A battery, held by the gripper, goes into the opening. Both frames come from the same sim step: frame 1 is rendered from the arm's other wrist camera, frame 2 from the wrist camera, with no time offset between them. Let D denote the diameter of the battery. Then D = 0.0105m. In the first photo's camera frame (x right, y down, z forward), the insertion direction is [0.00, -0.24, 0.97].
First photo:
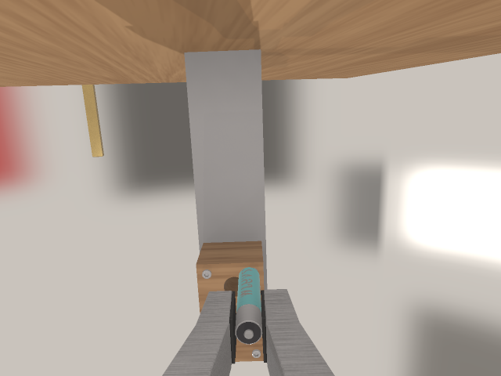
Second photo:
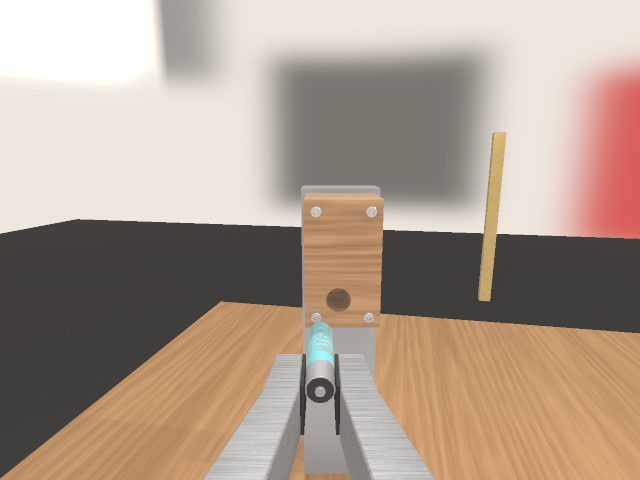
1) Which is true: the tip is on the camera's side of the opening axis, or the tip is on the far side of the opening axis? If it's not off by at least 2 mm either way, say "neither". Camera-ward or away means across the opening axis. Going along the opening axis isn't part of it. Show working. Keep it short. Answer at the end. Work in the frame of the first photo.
The first photo: tip at (249, 276), opening at (234, 286)
The second photo: tip at (320, 332), opening at (338, 300)
Let g be the gap along the axis, d the offset away from the first photo's camera, and s the offset to the right in the first photo
s ≈ 7.3 mm
In the first photo it looks -5.6 mm out along the axis: 0.5 g + 0.87 d - 0.03 s = -5.6
In the second photo it looks 13.5 mm out along the axis: 0.36 g - 0.91 d - 0.19 s = 13.5
Solving: g = 10.5 mm, d = -12.2 mm
=> Camera's side

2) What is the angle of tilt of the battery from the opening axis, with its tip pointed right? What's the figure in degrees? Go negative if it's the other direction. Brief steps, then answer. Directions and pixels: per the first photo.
Tip at (249, 276)
30 mm back along its center line: (248, 311)
If it were straight, that would be at (248, 311)
The difference has a component of 0.0 px right
At about 2.38 px/mm, that's 0.0 / 2.38 = 0.0 mm
Its back end leans asin(0.0 / 30) = 0° that way
=> 0
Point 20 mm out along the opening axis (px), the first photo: (232, 308)
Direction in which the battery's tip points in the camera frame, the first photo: [0.00, -0.24, 0.97]
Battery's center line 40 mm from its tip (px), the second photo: (320, 383)
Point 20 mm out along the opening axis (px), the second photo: (340, 317)
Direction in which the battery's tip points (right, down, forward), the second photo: [0.00, -0.21, 0.98]
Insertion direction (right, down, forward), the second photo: [0.00, -0.21, 0.98]
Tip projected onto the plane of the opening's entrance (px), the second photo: (320, 323)
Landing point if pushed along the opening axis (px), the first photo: (249, 266)

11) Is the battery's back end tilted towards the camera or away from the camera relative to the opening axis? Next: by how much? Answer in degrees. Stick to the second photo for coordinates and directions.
0 deg

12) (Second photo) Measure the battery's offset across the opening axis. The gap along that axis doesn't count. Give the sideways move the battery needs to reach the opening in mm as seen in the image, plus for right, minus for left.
+8.9 mm

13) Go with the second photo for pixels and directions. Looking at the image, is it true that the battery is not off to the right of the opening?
Yes
